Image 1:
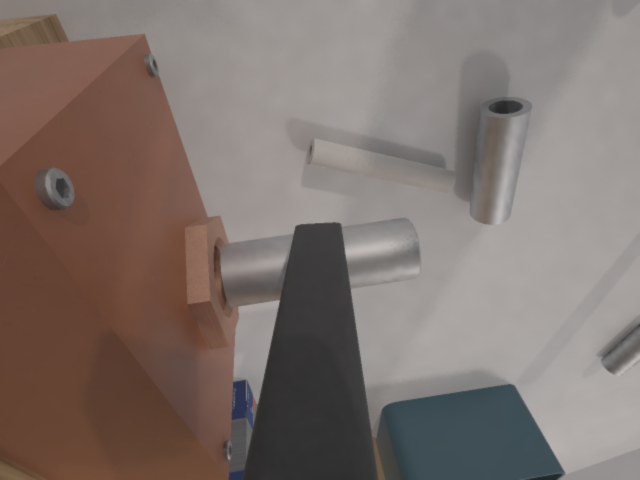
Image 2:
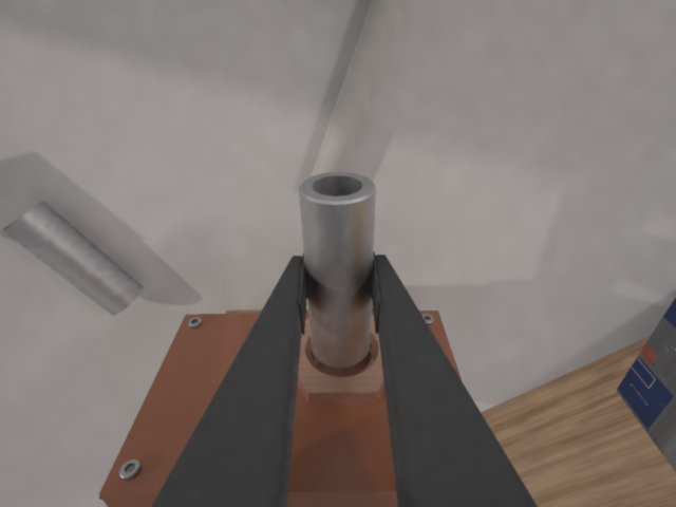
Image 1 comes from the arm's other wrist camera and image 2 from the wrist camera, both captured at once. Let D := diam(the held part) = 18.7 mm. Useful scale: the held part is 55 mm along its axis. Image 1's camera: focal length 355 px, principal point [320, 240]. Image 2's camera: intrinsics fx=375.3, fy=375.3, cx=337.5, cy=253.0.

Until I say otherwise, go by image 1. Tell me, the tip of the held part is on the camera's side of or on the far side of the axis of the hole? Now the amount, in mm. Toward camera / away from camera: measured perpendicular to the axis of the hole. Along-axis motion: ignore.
0.3 mm to the camera's side
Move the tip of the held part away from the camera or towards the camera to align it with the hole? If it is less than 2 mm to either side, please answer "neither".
neither
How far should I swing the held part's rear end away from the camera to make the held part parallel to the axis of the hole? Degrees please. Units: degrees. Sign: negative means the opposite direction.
0
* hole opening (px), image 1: [224, 277]
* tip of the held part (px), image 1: [228, 275]
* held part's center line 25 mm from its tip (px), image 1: [313, 262]
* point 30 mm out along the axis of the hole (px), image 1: [325, 262]
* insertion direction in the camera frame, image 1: [-0.99, 0.14, -0.06]
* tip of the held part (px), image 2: [340, 344]
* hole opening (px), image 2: [341, 346]
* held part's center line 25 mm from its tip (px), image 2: [339, 282]
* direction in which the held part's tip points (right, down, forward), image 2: [0.02, 0.83, 0.55]
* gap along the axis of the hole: 1.3 mm
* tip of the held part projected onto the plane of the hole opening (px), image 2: [340, 347]
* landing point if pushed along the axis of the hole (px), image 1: [224, 276]
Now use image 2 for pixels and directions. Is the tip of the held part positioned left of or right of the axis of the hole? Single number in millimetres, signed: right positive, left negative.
-0.4
